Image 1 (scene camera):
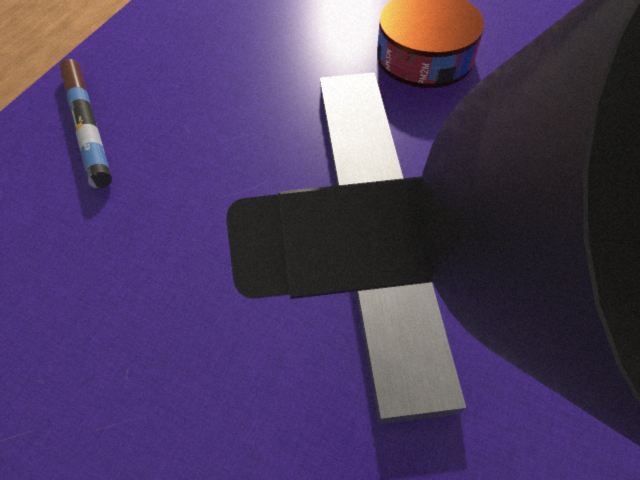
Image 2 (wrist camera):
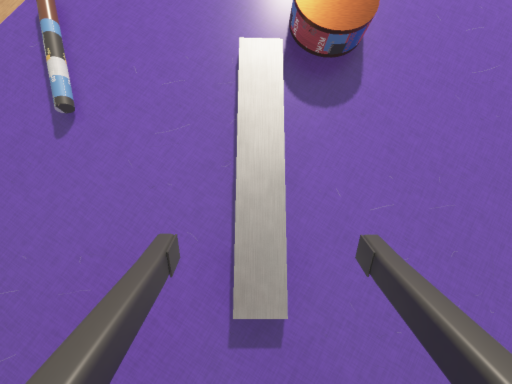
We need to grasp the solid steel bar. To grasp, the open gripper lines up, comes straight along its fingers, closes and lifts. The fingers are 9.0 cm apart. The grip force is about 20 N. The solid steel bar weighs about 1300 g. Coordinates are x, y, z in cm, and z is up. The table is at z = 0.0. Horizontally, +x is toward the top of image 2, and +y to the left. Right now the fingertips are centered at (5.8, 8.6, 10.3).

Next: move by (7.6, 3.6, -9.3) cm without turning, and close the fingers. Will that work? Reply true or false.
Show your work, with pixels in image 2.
Open fingertips: (173, 161) and (269, 162)
Their height above the table: 1.0 cm
Way in: a finger hits the solid steel bar at (278, 172).
Answer: false

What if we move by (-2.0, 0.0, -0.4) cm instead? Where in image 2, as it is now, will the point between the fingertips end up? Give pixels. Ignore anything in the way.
(268, 286)

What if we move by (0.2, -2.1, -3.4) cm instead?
(297, 241)
